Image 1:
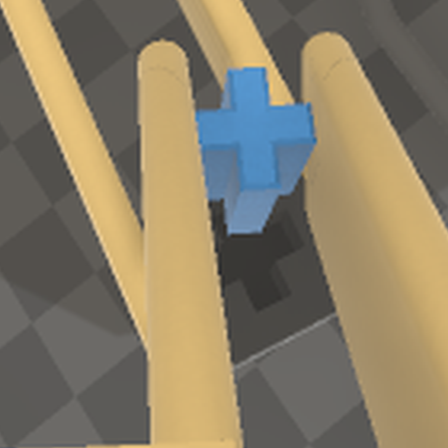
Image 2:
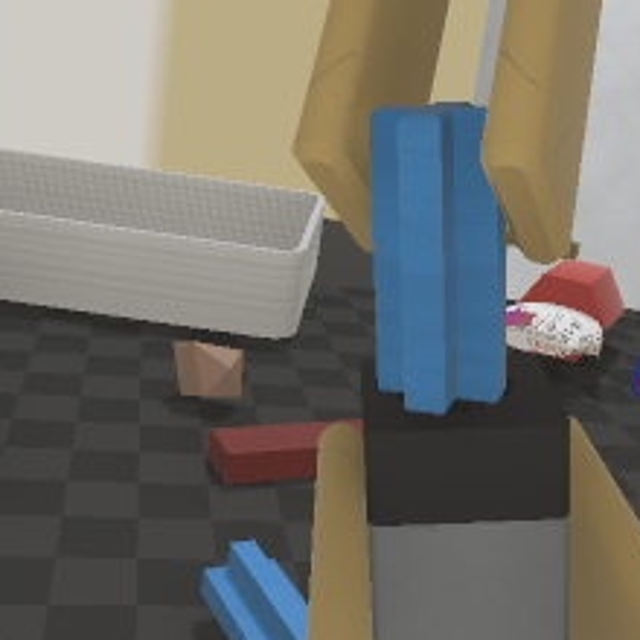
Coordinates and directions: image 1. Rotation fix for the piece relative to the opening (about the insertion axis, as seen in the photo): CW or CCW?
CCW

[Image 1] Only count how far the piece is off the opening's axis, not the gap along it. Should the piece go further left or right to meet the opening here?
right

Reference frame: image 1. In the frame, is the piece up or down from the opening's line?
It's up from the line in the frame.

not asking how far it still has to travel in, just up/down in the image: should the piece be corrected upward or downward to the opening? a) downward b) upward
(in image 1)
a
